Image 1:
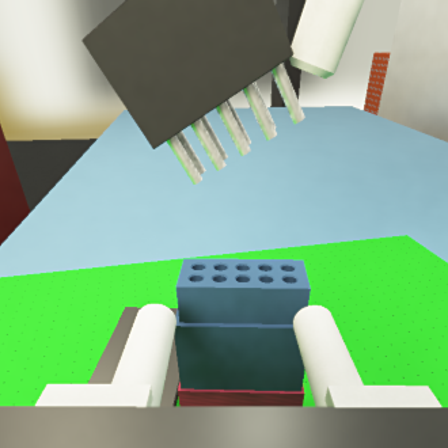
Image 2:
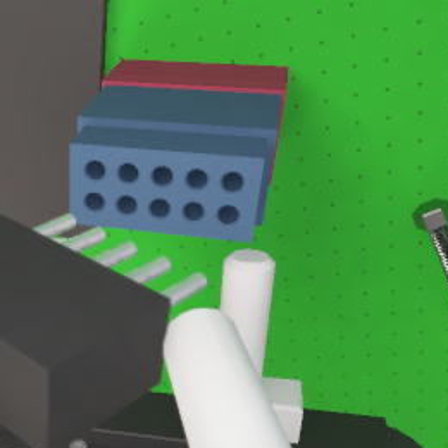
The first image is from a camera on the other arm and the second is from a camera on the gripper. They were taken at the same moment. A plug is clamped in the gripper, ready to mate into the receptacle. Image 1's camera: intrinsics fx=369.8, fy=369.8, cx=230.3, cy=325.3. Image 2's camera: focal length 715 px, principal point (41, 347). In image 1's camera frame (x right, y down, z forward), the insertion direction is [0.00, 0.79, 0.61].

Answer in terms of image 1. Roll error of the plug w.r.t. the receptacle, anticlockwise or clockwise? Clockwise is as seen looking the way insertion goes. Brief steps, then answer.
Across its leading end, its midline runs from (195, 179) to (303, 114)
Matched to the receptacle, that would run from (195, 180) to (303, 114)
So it's rolled about 2° clockwise
So: clockwise

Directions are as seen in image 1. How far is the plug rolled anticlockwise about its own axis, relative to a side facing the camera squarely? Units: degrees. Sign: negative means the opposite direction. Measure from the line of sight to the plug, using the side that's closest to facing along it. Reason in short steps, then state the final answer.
Across its leading end, its midline runs from (195, 179) to (303, 114)
Square to the camera, that would run from (195, 182) to (301, 113)
So it's rolled about 8° clockwise
So: -8

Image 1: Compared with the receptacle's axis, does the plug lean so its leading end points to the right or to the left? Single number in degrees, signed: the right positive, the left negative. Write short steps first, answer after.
Leading end at (246, 149)
30 mm back along its center line: (186, 33)
If it were straight, that would be at (249, 11)
The difference has a component of 62.8 px to the left
At about 4.16 px/mm, that's 62.8 / 4.16 = 15.1 mm
Its back end leans asin(15.1 / 30) = 30° that way, so its leading end points to the right
So: 30
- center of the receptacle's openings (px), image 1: (243, 272)
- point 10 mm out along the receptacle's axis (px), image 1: (243, 246)
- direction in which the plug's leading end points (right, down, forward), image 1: [0.51, 0.68, 0.52]
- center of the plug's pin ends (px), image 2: (128, 267)
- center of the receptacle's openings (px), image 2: (160, 193)
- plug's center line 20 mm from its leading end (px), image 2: (53, 306)
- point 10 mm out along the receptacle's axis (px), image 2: (153, 209)
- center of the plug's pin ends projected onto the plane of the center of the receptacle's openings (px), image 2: (162, 190)
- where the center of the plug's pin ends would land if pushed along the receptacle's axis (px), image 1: (243, 271)
